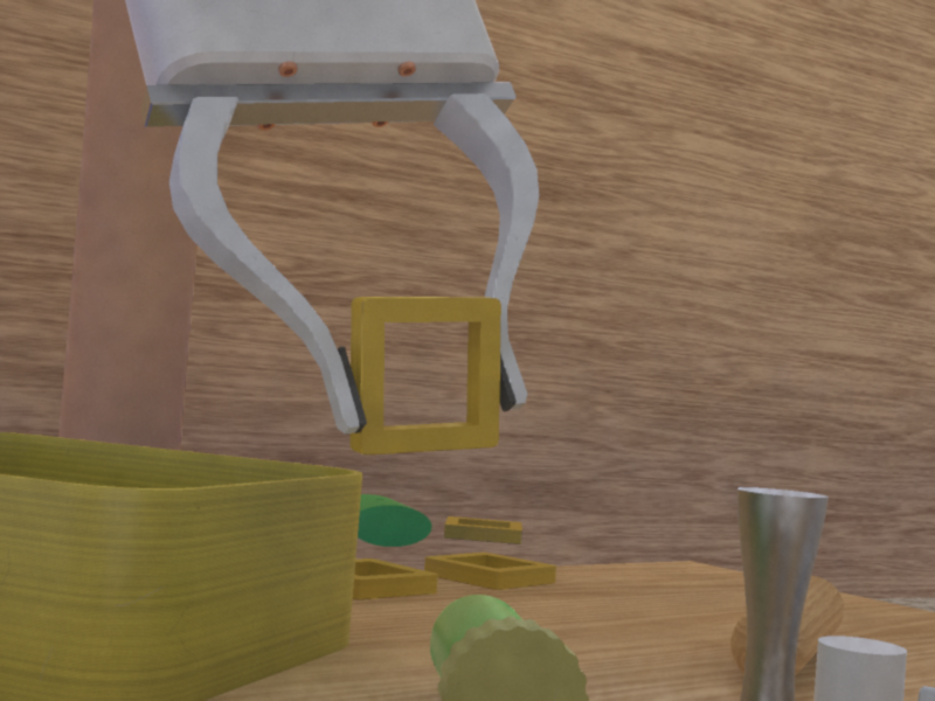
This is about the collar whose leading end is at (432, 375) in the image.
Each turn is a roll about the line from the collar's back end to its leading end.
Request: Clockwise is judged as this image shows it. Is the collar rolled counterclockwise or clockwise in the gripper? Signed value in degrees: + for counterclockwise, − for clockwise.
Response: -5
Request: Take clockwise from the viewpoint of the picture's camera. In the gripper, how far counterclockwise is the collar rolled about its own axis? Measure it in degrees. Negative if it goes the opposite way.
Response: -5
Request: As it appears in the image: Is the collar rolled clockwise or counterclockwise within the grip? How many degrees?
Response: 5° clockwise
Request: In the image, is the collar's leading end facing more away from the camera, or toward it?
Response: toward
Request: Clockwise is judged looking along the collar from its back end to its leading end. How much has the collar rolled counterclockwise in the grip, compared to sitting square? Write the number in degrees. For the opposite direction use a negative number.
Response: 5
